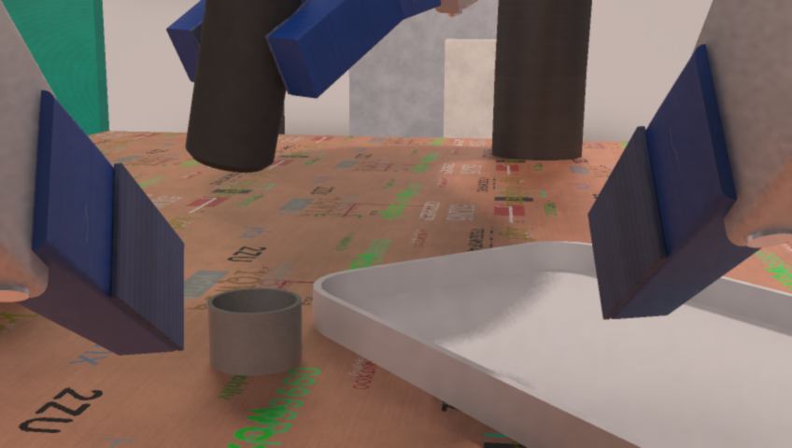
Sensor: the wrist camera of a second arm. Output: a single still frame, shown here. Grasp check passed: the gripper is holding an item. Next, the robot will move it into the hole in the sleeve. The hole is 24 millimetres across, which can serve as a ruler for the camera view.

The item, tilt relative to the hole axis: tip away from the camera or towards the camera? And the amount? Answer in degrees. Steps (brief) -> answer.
If it were straight, the item would be seen about 83° from end-on
It's seen about 73° from end-on
Its top leans 83 - 73 = 10° towards the camera, so its tip points away from the camera
Final answer: Away, 10°
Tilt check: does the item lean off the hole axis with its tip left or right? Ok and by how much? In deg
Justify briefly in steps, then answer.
Tip at (228, 160)
30 mm back along its center line: (246, 50)
If it were straight, that would be at (225, 46)
The difference has a component of 20.5 px right
At about 3.9 px/mm, that's 20.5 / 3.9 = 5.3 mm
Its top leans asin(5.3 / 30) = 10° that way, so its tip points left
Final answer: Left, 10°
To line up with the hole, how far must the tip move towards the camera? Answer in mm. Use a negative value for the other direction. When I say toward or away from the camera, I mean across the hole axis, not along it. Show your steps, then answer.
Tip at (228, 160), hole at (254, 300)
Gap along the axis ≈ 41.2 mm
Pushed straight in, it lands at (233, 307)
Its miss has a component of 6.6 px towards the camera
Scale that way ≈ 1.0 px/mm
Offset = 6.6 / 1.0 = 6.6 mm
Final answer: -6.6
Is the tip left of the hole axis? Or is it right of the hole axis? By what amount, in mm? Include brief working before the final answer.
Tip at (228, 160), hole at (254, 300)
Gap along the axis ≈ 41.2 mm
Pushed straight in, it lands at (233, 307)
Its miss has a component of 21.7 px left
Scale that way ≈ 3.6 px/mm
Offset = 21.7 / 3.6 = 6.0 mm
Final answer: Left, 6.0 mm
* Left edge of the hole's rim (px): (211, 302)
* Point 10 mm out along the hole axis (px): (253, 266)
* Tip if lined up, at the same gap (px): (251, 156)
